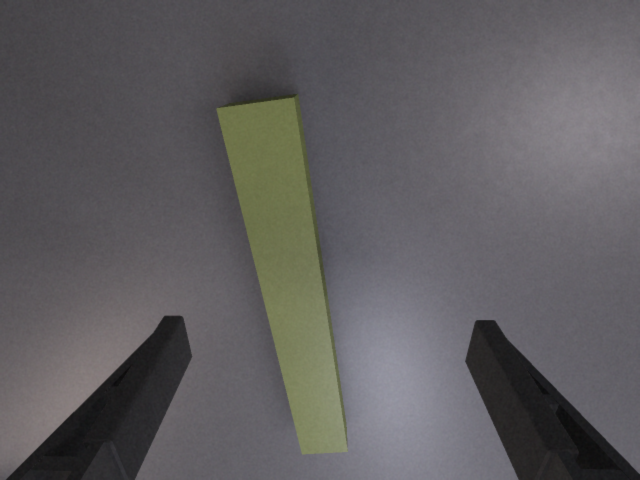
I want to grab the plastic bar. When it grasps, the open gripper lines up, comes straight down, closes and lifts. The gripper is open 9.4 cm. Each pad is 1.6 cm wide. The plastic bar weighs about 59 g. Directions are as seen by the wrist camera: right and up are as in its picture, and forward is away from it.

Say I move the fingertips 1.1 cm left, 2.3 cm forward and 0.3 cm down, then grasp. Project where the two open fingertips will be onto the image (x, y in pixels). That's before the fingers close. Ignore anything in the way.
(183, 328) and (416, 332)

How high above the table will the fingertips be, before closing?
2.0 cm

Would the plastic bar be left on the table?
Yes
